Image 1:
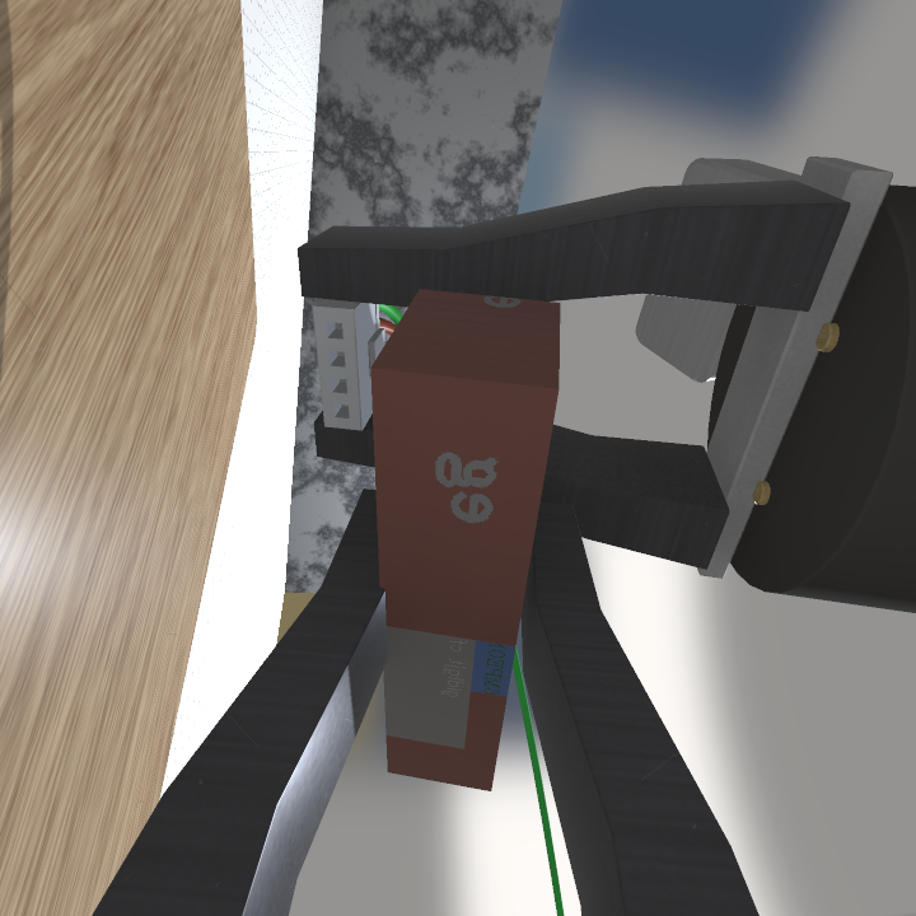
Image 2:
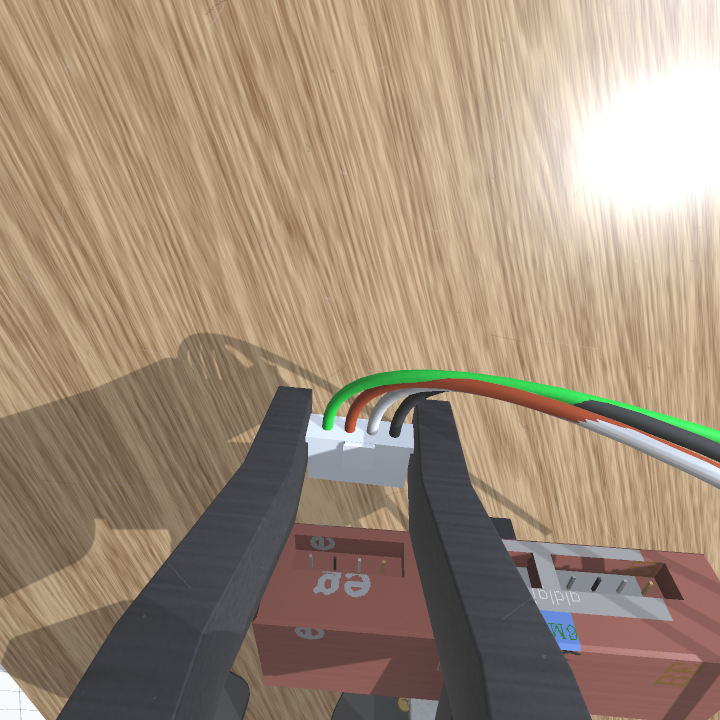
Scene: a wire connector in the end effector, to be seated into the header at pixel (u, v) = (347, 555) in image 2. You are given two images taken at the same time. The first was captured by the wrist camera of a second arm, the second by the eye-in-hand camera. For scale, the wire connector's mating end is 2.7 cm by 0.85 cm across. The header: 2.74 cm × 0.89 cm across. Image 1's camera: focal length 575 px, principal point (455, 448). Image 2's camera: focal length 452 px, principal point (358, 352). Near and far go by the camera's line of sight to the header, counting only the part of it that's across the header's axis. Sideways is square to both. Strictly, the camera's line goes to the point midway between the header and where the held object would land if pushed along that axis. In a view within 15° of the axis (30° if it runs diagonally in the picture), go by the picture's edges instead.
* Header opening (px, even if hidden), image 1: (461, 385)
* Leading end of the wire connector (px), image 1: (338, 372)
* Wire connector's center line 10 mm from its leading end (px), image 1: (352, 353)
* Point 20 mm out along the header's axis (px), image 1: (474, 344)
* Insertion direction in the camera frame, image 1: [-0.15, 0.56, -0.82]
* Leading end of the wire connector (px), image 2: (357, 471)
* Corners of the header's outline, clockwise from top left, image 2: (294, 534), (403, 542), (404, 577), (287, 568)
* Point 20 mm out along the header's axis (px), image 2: (348, 502)
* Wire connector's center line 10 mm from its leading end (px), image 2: (359, 447)
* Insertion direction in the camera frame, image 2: [-0.03, 0.83, 0.56]
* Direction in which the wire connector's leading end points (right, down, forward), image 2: [-0.06, 0.82, 0.56]
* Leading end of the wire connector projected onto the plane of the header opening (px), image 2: (357, 473)
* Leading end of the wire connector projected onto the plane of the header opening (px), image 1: (337, 373)
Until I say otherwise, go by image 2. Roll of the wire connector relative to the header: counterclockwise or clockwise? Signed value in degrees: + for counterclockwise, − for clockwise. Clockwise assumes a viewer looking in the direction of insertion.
-1
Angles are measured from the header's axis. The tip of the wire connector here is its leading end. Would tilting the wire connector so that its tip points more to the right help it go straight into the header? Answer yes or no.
yes
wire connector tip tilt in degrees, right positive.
-2
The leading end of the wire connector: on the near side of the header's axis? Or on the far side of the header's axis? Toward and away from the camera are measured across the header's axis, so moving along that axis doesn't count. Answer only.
Far side
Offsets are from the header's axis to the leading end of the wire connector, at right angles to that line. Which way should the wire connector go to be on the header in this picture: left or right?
left
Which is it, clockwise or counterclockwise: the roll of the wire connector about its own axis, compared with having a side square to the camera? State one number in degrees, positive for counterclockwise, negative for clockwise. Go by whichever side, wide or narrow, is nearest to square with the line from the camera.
-1
